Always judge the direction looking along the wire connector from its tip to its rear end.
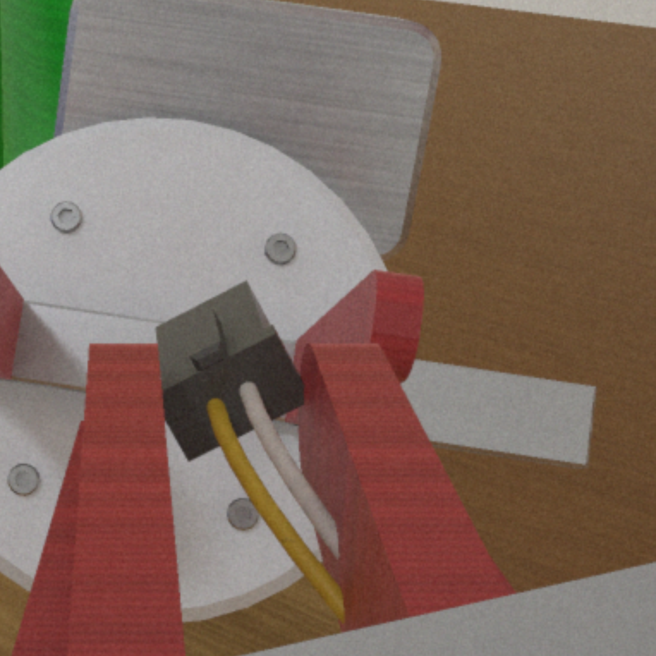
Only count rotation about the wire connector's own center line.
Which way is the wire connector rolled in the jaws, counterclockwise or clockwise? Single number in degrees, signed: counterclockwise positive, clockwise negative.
-28

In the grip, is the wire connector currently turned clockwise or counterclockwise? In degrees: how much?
Clockwise, 28°

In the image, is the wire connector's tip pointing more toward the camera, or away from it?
Away
